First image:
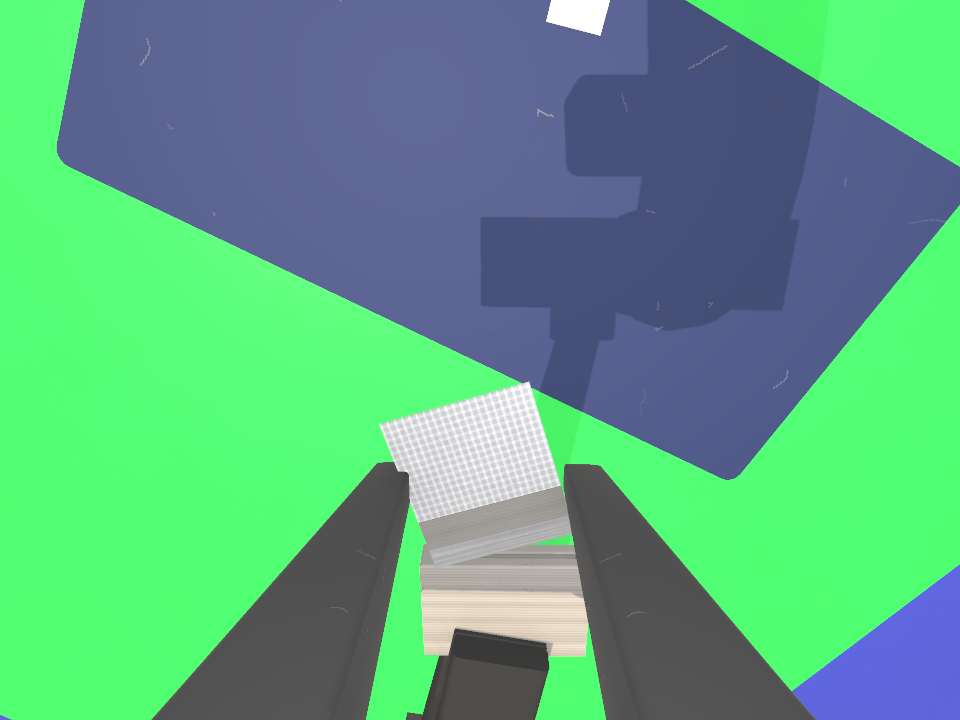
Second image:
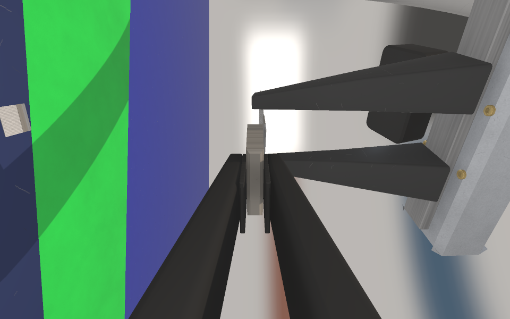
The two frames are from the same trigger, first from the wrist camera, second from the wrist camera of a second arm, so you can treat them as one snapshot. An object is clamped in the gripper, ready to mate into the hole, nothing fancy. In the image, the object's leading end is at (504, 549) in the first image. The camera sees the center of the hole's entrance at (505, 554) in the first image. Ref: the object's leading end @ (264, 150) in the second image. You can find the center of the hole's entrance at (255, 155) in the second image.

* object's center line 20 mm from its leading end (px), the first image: (471, 455)
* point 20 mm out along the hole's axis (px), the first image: (506, 465)
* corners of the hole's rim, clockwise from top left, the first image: (435, 551), (575, 552), (576, 557), (434, 556)
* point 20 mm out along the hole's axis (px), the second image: (255, 136)
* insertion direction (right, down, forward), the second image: [0.00, 0.52, -0.86]
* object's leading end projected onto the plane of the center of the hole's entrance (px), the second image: (264, 155)
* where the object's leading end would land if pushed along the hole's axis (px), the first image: (504, 571)

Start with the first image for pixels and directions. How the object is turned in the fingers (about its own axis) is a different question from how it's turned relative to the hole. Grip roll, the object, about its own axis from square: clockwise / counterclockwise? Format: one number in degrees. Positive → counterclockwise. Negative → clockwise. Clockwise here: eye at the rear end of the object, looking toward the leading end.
-1

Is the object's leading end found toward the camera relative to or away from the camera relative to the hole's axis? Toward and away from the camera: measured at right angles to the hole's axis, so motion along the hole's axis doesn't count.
toward

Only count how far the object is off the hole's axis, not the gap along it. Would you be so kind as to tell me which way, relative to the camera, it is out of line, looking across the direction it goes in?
Toward the camera

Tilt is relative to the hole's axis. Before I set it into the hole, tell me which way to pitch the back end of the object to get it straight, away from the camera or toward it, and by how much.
Toward the camera by 4°

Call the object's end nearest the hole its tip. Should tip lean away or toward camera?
away

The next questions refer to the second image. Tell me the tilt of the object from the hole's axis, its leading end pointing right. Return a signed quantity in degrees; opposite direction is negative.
3

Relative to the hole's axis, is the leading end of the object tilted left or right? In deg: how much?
right, 3 deg

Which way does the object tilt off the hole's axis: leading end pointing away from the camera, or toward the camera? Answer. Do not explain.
away

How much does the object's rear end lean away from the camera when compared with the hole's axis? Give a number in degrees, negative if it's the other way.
-17
